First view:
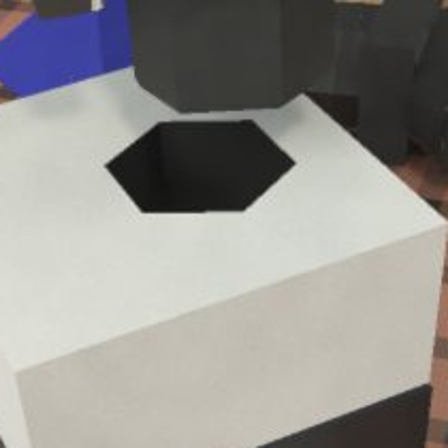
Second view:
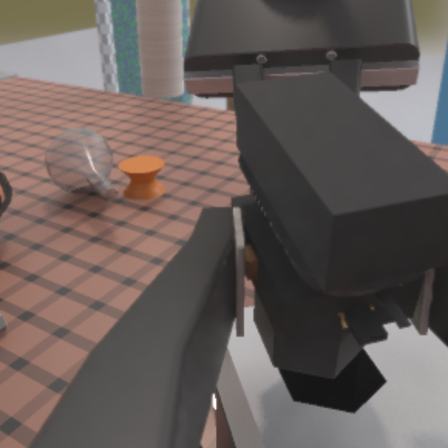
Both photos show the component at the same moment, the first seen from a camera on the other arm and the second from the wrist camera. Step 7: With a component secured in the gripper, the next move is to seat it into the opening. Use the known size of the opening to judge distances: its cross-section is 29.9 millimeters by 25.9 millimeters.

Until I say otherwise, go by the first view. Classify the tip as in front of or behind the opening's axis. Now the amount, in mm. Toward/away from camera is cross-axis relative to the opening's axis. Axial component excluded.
1.5 mm behind
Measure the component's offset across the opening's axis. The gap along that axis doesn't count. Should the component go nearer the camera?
Yes
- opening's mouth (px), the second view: [329, 370]
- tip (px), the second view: [309, 334]
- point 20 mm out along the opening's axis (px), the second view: [334, 309]
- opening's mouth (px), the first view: [199, 164]
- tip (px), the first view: [234, 81]
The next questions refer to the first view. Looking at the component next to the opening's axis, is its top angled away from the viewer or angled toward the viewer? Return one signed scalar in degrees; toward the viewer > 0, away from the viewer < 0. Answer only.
-9.3
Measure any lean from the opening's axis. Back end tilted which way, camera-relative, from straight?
Away from the camera.
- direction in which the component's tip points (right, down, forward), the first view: [0.09, 0.78, 0.62]
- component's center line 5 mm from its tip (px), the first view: [232, 46]
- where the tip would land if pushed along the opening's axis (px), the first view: [236, 157]
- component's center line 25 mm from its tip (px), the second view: [317, 261]
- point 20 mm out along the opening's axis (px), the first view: [192, 39]
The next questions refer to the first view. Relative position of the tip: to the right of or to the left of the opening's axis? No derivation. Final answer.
right
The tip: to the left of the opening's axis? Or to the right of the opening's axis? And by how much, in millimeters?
5.7 mm right
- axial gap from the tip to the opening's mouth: 12.5 mm
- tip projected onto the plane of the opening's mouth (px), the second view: [307, 371]
